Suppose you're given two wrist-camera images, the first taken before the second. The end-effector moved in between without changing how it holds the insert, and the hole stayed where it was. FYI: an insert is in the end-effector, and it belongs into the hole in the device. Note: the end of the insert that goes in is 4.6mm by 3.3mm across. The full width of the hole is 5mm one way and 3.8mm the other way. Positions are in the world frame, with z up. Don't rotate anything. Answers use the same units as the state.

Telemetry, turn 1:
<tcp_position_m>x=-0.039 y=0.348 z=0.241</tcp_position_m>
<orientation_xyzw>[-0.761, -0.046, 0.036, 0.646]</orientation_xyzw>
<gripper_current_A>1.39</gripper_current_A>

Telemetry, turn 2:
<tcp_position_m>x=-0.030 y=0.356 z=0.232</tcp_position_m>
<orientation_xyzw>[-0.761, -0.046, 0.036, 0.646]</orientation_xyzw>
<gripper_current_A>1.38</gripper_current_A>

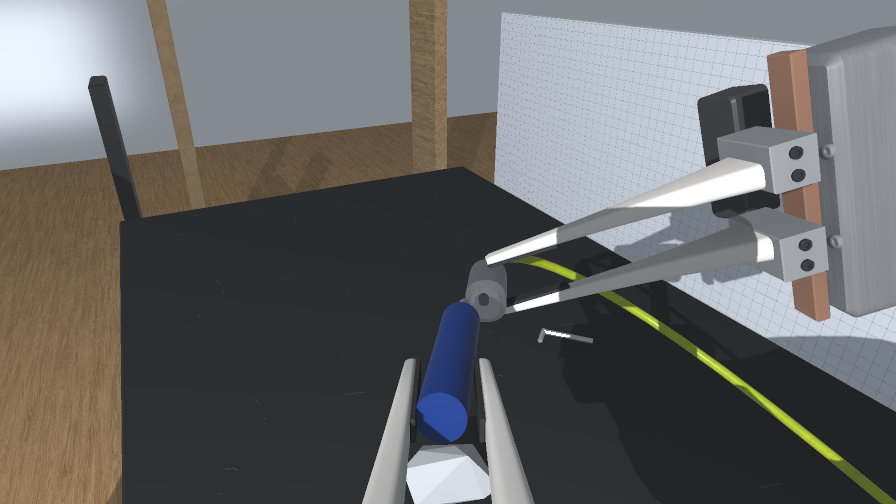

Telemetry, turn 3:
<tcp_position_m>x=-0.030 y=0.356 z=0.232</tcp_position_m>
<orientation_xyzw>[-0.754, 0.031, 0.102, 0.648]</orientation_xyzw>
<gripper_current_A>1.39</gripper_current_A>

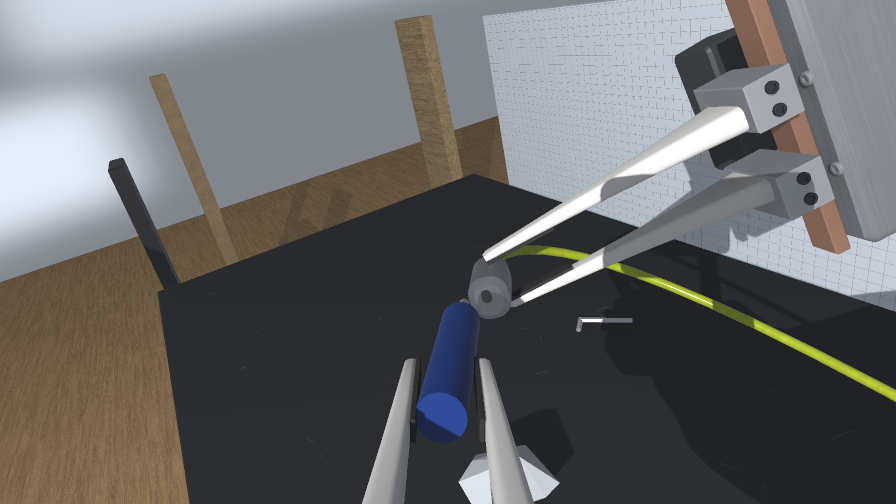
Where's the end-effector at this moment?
x=-0.030 y=0.356 z=0.232

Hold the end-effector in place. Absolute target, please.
x=-0.030 y=0.356 z=0.232
